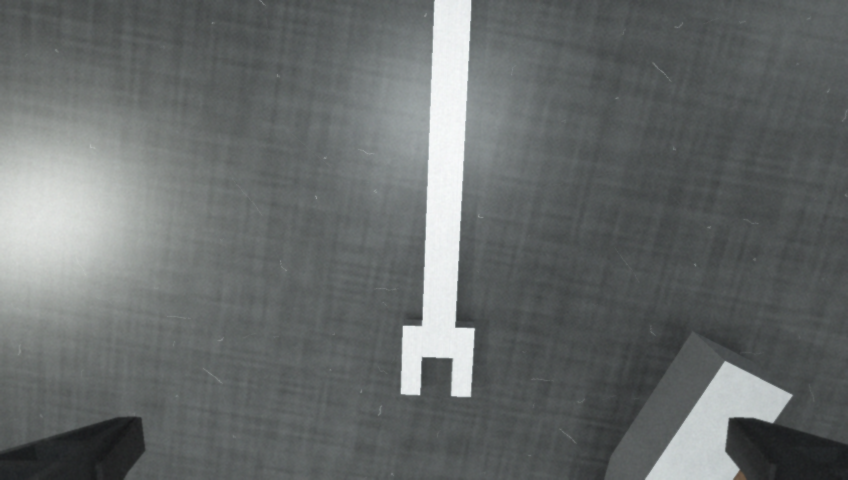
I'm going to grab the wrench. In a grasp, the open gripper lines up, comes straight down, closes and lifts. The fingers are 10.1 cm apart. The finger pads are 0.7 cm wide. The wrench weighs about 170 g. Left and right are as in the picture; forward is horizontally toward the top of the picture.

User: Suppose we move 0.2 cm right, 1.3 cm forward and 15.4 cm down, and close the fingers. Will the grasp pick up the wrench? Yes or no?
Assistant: No
